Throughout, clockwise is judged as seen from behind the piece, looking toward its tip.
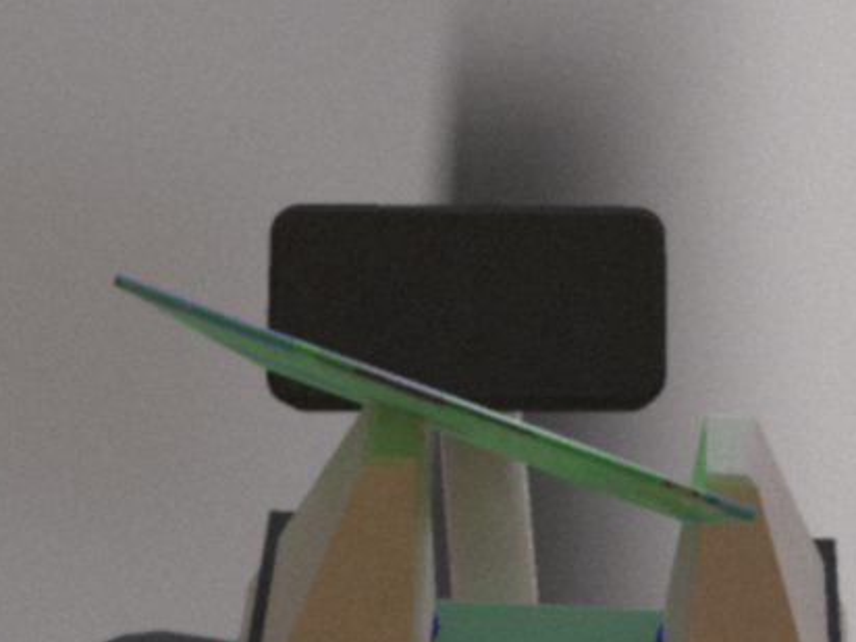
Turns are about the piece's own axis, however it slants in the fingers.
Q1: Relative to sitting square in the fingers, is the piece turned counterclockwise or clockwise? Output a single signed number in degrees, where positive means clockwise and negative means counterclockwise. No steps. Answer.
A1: -17

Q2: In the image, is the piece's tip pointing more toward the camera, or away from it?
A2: Toward
